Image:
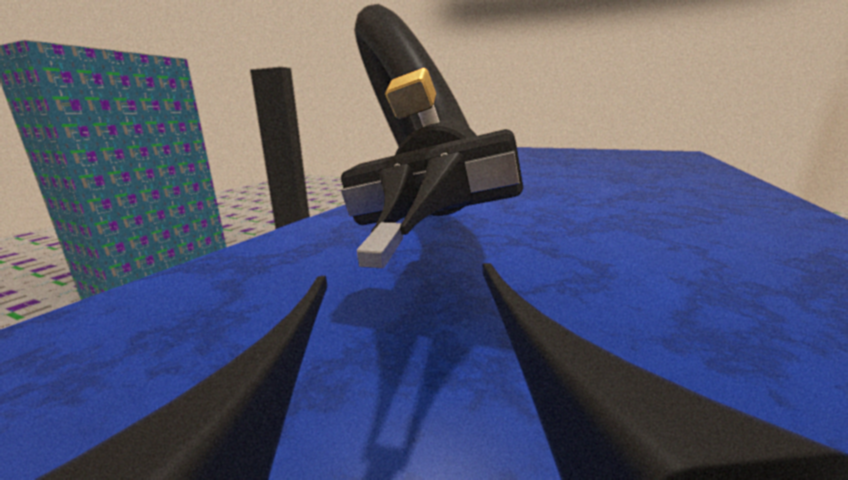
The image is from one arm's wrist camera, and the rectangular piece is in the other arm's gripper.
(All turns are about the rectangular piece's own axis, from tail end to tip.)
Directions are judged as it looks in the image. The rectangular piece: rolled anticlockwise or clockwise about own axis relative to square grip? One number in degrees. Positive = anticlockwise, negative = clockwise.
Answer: -13
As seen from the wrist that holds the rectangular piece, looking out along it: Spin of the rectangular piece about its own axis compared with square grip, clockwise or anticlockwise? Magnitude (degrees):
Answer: 13° anticlockwise
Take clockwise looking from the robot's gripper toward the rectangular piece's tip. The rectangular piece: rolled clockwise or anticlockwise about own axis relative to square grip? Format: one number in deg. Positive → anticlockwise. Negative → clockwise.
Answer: 13
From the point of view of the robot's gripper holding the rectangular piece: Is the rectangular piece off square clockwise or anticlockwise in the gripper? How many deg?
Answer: 13° anticlockwise
